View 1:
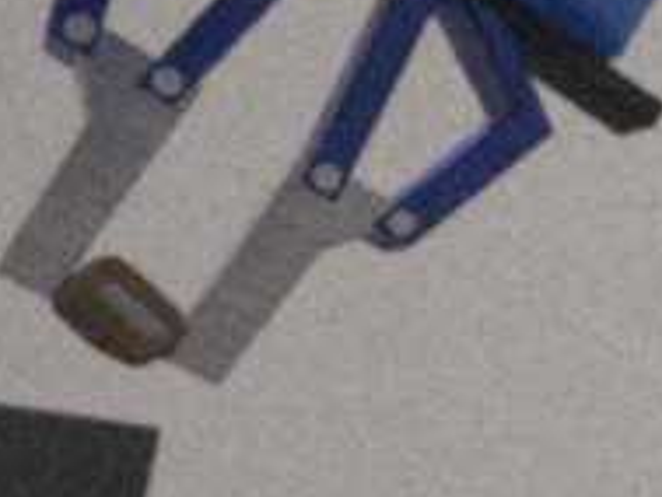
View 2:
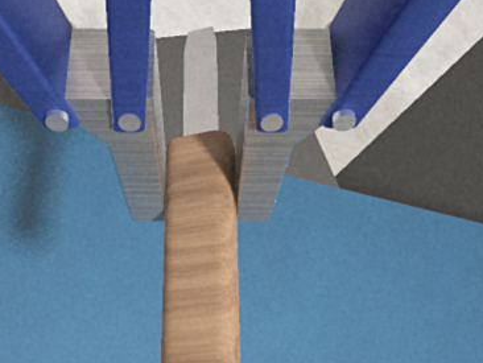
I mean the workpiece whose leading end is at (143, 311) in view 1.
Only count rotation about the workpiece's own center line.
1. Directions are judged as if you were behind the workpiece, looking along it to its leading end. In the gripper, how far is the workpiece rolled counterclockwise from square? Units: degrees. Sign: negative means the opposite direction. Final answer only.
15
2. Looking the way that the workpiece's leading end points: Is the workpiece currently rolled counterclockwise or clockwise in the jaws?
Counterclockwise
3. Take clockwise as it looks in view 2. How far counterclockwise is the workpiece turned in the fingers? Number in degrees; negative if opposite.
15
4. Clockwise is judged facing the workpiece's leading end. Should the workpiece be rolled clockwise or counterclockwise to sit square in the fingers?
Counterclockwise
